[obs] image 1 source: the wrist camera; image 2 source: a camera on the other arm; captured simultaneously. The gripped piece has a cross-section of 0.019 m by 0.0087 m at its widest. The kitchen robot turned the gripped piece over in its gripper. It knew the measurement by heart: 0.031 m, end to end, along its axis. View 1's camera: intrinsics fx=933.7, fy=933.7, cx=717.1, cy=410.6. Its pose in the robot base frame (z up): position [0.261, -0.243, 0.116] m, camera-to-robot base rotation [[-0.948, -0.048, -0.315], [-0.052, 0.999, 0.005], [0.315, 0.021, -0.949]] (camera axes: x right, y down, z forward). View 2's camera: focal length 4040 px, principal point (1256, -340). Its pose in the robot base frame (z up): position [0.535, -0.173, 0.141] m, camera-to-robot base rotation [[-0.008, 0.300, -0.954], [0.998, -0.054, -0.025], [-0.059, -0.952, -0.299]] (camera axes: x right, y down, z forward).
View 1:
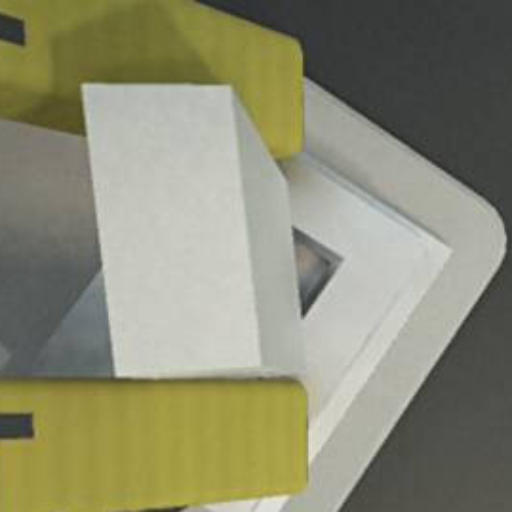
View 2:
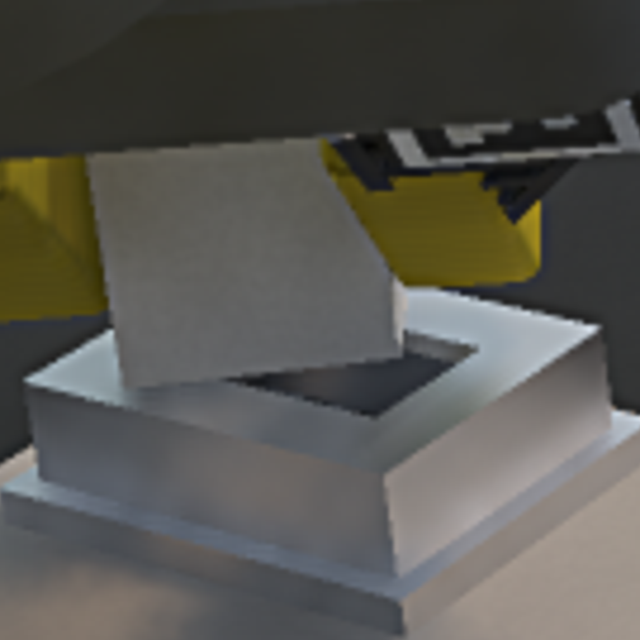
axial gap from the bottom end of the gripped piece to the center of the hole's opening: 0.1 mm
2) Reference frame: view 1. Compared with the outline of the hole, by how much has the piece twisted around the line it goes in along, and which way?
Anticlockwise, 38°.
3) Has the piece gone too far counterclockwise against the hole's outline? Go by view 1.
Yes
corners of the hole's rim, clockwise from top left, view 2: (166, 356), (255, 302), (462, 351), (374, 409)
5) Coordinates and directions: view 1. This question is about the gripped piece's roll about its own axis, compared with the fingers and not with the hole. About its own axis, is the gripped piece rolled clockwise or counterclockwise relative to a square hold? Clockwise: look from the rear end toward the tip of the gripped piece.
counterclockwise
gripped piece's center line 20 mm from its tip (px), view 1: (207, 251)
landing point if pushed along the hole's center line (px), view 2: (267, 347)
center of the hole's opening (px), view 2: (313, 354)
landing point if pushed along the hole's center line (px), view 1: (249, 280)
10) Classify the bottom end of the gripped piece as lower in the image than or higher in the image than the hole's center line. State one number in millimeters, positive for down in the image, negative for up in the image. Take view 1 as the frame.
-3.5
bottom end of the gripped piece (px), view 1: (248, 280)
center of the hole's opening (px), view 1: (231, 316)
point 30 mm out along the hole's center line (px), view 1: (151, 282)
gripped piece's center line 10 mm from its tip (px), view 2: (248, 215)
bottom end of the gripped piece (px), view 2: (267, 345)
